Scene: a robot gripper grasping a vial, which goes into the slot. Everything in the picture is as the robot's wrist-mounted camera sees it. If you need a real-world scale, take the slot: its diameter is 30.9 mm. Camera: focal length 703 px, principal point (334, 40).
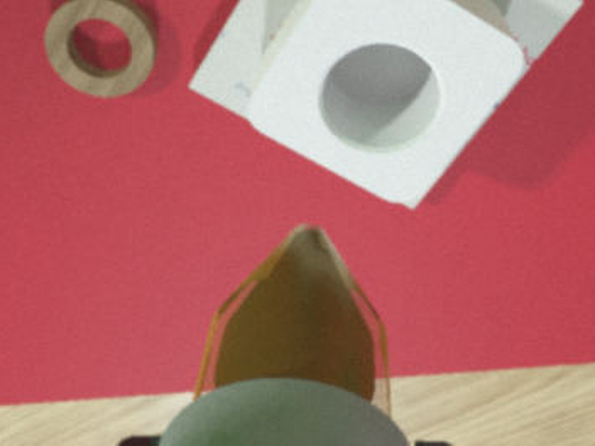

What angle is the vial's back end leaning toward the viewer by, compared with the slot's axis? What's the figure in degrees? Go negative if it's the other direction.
0
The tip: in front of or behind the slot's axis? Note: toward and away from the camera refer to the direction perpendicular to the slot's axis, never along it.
In front
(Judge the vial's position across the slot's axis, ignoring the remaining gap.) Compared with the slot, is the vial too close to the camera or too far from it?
Too close
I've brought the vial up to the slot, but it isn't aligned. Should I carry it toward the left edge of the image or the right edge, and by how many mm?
The right edge, 15.3 mm
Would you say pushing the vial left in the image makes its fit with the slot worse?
Yes
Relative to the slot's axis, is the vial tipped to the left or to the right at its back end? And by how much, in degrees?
0 deg
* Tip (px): (308, 238)
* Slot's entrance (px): (381, 99)
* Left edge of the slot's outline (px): (322, 98)
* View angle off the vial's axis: 39 deg
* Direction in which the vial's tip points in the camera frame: [0.03, -0.40, 0.92]
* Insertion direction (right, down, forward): [0.03, -0.39, 0.92]
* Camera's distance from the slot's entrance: 18.4 cm
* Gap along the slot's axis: 57.8 mm
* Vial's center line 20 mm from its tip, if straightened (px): (300, 321)
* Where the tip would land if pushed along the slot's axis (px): (322, 93)
